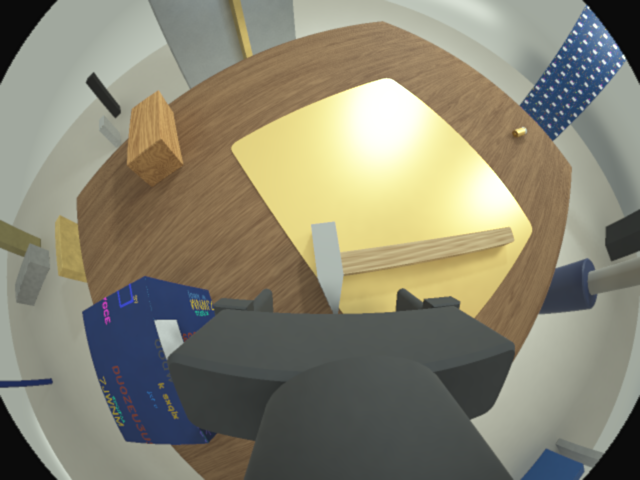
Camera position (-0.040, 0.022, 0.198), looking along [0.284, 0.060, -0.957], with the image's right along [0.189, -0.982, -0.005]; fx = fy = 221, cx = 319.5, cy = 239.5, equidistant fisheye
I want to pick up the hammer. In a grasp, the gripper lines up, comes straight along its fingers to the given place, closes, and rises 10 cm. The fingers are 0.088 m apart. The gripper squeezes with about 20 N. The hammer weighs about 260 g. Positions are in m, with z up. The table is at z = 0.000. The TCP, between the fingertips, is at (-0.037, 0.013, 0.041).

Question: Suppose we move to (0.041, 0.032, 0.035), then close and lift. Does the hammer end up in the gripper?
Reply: No.
